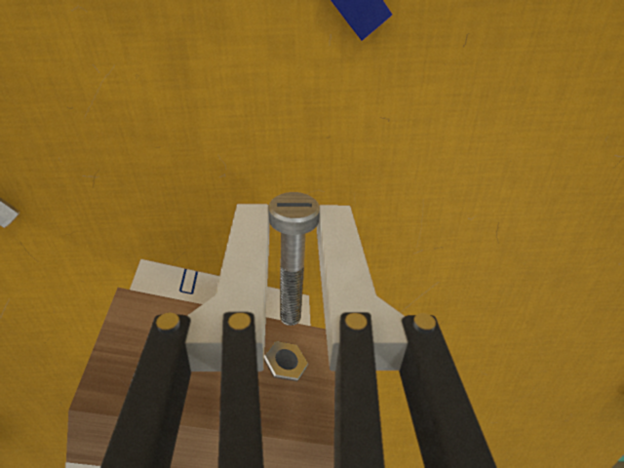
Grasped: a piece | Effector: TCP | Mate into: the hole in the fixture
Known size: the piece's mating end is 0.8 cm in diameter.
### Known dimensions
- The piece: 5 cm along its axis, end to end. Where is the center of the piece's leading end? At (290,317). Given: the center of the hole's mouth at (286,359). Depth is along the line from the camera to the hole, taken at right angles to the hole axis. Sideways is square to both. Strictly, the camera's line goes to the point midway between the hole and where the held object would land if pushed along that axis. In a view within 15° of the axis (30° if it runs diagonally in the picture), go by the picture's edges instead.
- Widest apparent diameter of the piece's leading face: 21 px
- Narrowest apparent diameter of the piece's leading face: 16 px
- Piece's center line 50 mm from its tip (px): (294,205)
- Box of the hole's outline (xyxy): [275, 348, 298, 370]
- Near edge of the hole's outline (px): (282,368)
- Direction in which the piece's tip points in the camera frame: [-0.04, 0.79, 0.61]
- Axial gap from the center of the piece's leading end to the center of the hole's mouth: 9 mm
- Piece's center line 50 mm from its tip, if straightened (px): (343,213)
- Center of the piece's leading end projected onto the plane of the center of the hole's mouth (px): (282,332)

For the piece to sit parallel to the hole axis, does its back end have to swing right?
Yes

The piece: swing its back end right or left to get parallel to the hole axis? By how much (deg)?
Right, 16°

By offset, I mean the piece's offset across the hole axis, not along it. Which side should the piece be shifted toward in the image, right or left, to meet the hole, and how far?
Right, 6 mm

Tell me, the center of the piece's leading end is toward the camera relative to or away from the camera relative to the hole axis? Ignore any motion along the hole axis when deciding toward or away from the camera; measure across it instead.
Away

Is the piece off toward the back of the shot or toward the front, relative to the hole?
Toward the back
